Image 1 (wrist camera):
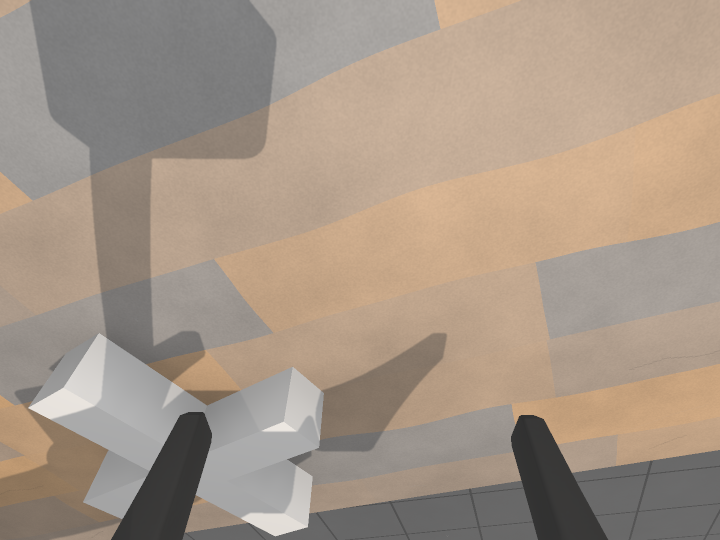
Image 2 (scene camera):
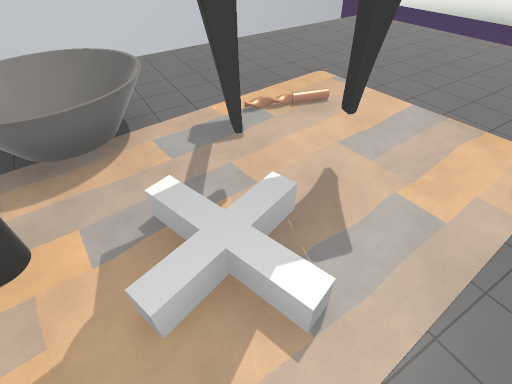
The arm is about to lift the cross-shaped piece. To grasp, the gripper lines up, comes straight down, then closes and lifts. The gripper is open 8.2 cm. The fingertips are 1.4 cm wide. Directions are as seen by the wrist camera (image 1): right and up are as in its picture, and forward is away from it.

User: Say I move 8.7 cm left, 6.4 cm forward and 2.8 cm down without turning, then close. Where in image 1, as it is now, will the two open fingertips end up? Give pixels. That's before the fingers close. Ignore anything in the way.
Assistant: [52, 437] and [249, 439]

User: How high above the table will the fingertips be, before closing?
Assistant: 1.1 cm

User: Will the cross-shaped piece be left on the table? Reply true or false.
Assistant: true

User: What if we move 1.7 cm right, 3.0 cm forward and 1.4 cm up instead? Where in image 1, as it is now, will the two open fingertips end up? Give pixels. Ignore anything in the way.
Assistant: [289, 351] and [533, 354]

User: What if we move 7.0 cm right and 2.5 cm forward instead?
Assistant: [449, 396] and [702, 399]

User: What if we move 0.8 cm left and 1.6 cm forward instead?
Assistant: [200, 404] and [469, 407]

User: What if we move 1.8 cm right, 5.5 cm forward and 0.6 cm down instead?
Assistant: [303, 389] and [511, 391]

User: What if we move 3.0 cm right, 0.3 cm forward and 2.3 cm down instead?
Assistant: [319, 502] and [618, 505]

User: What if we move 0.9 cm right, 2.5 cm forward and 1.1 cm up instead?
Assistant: [264, 363] and [516, 365]
